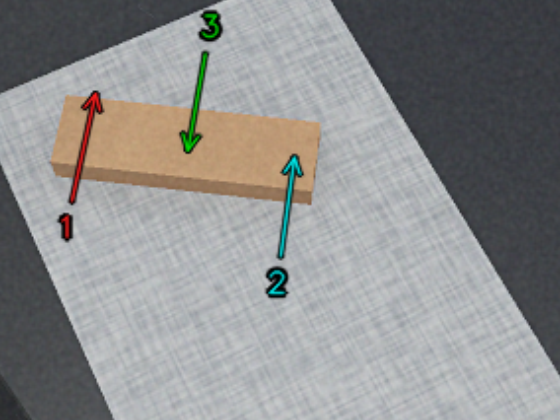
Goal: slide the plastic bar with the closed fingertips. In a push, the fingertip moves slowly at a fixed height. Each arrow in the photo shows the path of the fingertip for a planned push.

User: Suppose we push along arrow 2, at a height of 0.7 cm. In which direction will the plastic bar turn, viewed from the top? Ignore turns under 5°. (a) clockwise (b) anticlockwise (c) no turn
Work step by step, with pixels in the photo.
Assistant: The push goes from (280, 256) to (294, 157).
In the photo, it goes mostly up.
The center of mass is at (187, 149).
The push's line passes right of the center of mass.
Pushing up, right of the center of mass, turns it counterclockwise.
Answer: b
